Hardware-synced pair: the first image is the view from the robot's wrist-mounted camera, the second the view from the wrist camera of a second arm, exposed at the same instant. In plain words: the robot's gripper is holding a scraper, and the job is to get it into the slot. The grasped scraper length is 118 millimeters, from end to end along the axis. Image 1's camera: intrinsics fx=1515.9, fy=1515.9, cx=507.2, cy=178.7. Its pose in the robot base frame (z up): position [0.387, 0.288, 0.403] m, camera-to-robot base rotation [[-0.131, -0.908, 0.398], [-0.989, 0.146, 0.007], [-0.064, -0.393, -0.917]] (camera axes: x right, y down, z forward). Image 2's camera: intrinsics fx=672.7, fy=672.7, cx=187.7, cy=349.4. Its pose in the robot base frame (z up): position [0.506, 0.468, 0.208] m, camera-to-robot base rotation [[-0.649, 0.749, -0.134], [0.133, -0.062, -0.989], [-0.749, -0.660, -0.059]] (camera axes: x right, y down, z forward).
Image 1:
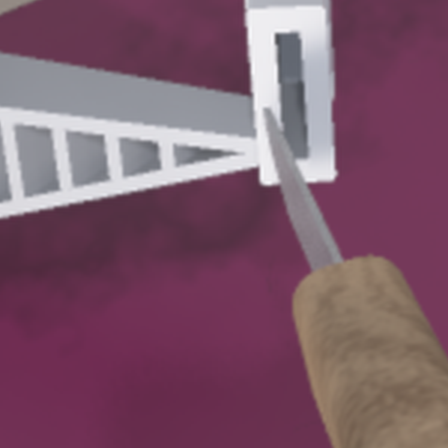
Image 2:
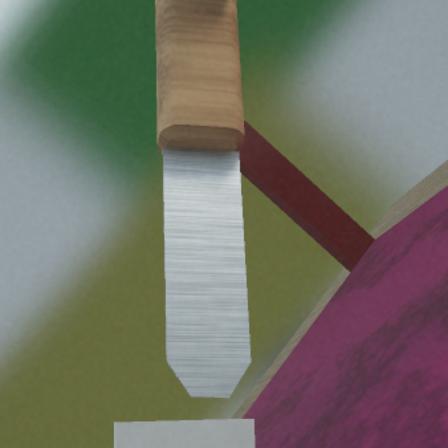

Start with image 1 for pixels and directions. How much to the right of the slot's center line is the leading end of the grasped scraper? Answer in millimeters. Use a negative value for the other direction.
-3.5

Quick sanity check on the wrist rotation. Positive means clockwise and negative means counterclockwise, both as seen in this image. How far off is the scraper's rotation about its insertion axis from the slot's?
-8°

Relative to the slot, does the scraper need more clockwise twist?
Yes.

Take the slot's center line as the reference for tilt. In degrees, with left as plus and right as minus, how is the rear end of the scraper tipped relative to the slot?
-9°

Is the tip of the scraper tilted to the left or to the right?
The tip is tilted to the left.

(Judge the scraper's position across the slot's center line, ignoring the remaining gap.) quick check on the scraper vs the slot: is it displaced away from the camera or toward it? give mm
away from the camera, 5.9 mm

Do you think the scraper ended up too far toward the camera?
No

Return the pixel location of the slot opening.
(292, 97)

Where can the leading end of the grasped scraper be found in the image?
(271, 143)

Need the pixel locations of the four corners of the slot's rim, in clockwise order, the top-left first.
(274, 32), (300, 31), (309, 158), (284, 160)

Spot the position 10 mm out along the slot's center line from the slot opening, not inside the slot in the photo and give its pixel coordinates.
(293, 120)

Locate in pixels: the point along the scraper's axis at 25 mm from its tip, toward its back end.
(300, 207)

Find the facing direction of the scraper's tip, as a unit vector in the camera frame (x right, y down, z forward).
[-0.30, -0.39, 0.87]

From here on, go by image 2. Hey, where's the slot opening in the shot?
(184, 421)

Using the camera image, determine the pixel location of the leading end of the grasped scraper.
(210, 397)

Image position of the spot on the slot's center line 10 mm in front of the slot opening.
(182, 376)

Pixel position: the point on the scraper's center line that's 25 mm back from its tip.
(206, 289)

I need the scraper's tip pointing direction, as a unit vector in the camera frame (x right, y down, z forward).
[0.03, 0.95, -0.31]

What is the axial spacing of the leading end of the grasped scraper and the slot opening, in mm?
4.8

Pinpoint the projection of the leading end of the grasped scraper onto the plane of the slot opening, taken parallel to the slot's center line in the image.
(210, 420)

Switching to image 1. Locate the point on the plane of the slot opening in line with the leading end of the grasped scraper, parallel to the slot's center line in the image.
(271, 132)

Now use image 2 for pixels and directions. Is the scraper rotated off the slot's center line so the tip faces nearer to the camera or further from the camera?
nearer

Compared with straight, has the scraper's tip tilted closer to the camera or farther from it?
Closer to the camera.
